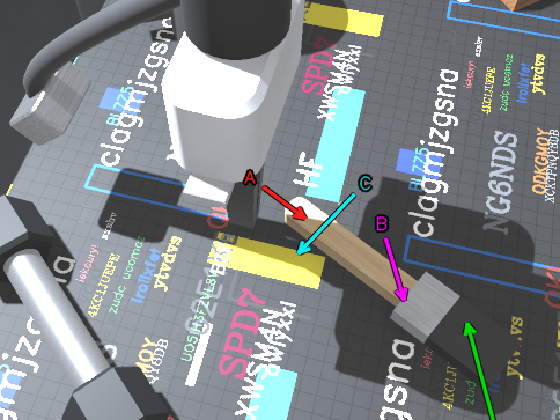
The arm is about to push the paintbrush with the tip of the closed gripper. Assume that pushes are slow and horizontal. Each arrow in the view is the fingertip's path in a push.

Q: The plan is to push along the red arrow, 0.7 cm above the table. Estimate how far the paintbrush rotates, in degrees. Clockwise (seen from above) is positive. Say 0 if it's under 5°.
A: 0
